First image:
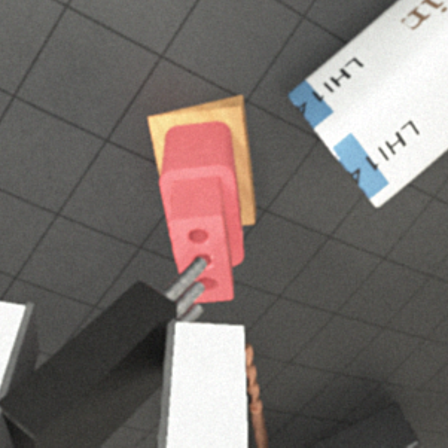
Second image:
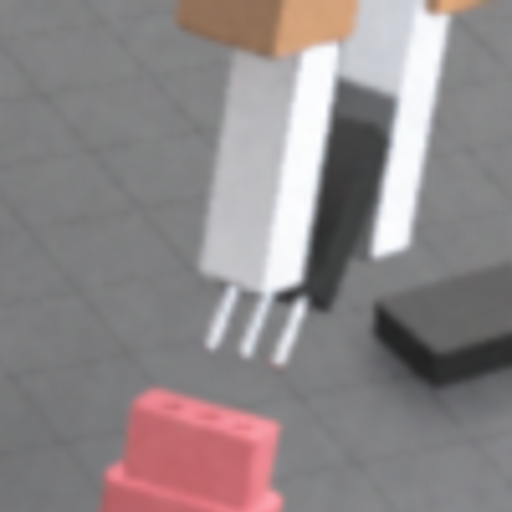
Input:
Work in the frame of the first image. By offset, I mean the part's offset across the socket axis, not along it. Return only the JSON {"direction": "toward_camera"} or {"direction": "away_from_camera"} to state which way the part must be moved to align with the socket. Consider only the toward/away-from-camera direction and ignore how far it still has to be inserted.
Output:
{"direction": "away_from_camera"}
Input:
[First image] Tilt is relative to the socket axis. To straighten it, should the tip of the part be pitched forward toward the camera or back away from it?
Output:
The tip should be pitched back away from the camera.
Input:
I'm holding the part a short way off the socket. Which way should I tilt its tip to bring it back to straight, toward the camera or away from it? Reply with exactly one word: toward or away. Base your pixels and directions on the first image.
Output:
away
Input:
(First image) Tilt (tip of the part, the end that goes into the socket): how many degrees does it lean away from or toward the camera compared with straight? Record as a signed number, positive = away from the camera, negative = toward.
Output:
-4°
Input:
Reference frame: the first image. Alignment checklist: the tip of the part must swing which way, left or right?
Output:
left
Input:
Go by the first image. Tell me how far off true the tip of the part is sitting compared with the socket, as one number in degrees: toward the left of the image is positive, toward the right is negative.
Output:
-34°
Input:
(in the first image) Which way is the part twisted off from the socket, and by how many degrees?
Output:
Clockwise, 12°
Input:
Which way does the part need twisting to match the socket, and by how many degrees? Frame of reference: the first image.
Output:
Counterclockwise, 12°
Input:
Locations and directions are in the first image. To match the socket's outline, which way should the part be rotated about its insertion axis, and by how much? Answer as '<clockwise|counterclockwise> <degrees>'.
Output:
counterclockwise 12
